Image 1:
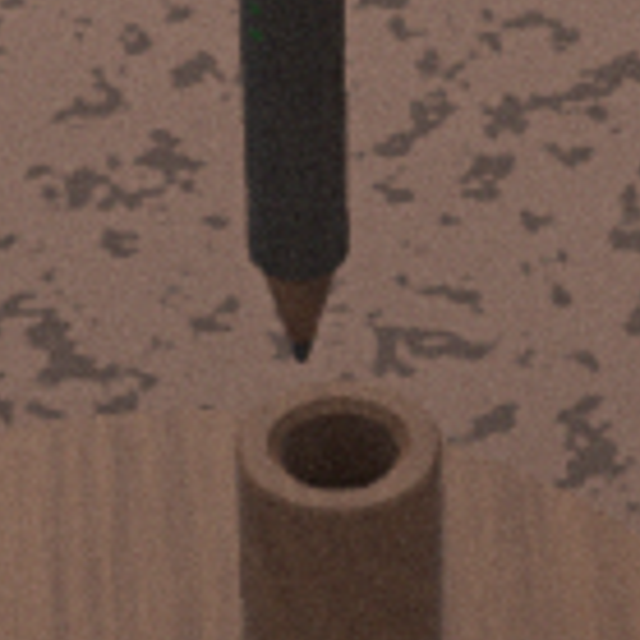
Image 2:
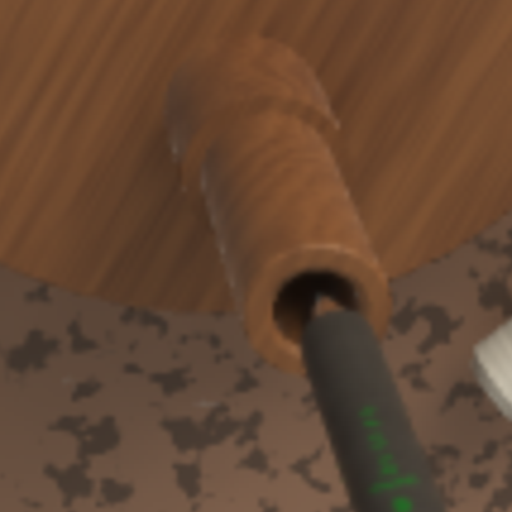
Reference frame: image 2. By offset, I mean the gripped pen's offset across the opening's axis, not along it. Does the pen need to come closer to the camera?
No.
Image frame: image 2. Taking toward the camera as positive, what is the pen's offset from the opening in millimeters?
4 mm
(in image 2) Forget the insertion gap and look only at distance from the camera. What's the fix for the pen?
Move it away from the camera.
